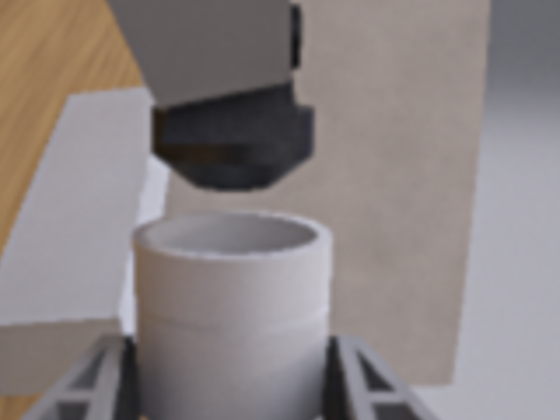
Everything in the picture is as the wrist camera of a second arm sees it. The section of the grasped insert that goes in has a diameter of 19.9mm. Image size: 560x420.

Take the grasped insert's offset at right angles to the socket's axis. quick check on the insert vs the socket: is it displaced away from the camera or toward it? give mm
away from the camera, 3.6 mm

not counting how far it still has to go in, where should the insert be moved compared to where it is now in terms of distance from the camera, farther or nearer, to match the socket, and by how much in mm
nearer, 3.6 mm
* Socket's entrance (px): (231, 231)
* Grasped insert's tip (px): (232, 184)
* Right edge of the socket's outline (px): (317, 233)
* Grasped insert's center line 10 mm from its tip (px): (232, 105)
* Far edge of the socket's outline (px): (231, 213)
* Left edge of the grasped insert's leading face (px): (191, 184)
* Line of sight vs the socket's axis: 76°

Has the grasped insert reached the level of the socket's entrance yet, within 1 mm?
No
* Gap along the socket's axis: 5.2 mm
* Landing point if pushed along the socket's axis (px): (232, 224)
